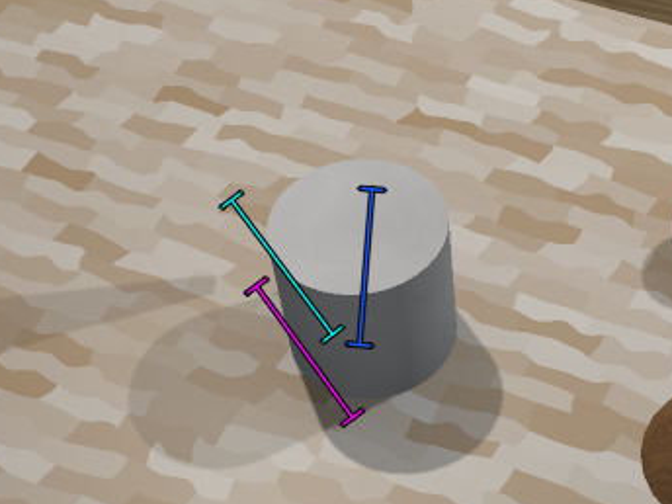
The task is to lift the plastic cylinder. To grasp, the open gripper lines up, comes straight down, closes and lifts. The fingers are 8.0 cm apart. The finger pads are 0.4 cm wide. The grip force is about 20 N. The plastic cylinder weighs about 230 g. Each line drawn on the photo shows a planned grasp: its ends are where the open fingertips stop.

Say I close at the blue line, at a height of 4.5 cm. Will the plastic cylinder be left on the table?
No.
